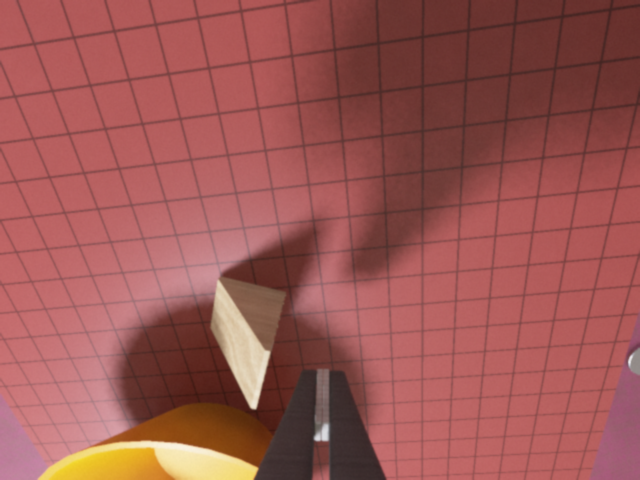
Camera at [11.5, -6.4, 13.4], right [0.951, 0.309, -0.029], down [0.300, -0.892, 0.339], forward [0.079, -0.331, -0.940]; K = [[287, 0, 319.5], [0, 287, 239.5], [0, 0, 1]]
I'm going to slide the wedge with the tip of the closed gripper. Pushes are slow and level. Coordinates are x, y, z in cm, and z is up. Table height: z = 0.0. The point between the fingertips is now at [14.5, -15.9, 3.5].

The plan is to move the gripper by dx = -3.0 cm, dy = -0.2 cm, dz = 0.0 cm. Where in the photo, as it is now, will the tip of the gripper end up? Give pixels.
[256, 361]

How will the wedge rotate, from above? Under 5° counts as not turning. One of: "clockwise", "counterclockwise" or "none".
none
